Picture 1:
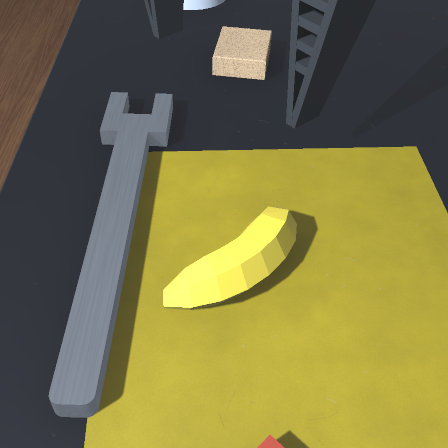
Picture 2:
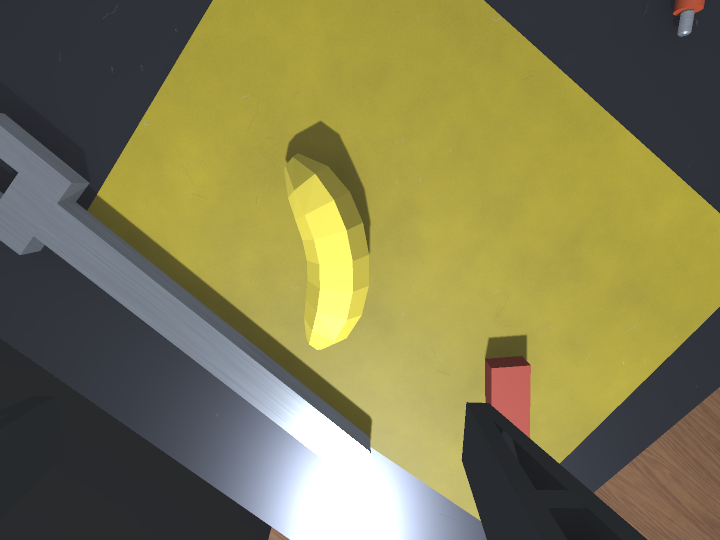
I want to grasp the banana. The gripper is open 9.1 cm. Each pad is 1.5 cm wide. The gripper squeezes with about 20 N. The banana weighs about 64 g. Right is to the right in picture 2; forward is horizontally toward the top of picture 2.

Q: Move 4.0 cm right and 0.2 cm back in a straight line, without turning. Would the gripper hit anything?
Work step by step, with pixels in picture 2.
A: Path of the gripper's tip: [261, 428] to [437, 437]
Height above the table: 14.9 cm to 14.9 cm
Nothing is in the way.
Answer: No
